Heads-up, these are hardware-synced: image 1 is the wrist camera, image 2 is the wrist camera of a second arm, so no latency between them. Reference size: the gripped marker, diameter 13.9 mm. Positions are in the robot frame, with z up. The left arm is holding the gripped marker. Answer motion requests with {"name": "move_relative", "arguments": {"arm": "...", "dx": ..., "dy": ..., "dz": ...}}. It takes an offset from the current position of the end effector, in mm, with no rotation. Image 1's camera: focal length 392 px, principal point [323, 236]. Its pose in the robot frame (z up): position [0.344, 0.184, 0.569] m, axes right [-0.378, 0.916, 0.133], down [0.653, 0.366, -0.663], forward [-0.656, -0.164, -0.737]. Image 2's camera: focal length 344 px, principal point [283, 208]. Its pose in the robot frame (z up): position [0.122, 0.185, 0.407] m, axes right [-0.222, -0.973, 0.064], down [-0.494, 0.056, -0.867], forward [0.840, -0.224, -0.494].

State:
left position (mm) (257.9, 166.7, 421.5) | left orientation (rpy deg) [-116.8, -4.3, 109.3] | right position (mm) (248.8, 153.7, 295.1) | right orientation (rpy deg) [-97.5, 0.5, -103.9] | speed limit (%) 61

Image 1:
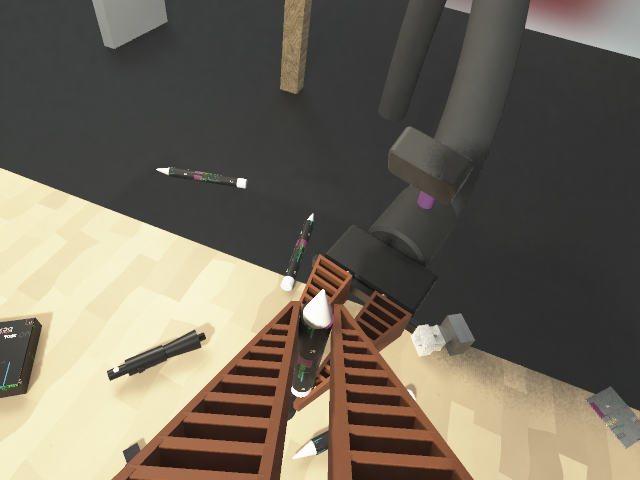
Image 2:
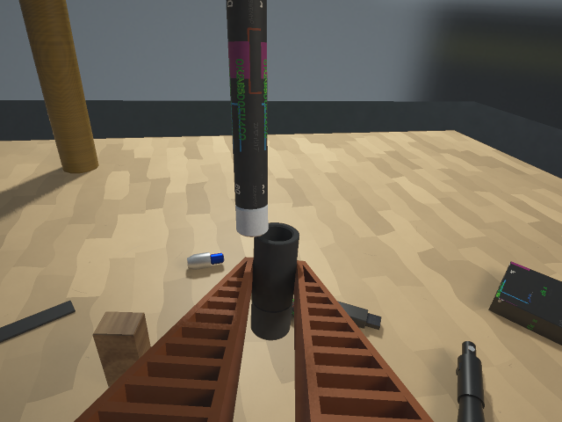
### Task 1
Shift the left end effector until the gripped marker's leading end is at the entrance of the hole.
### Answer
{"name": "move_relative", "arguments": {"arm": "left", "dx": 1.8, "dy": -11.7, "dz": -3.1}}
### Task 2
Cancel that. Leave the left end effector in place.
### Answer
{"name": "move_relative", "arguments": {"arm": "left", "dx": 0.0, "dy": 0.0, "dz": 0.0}}
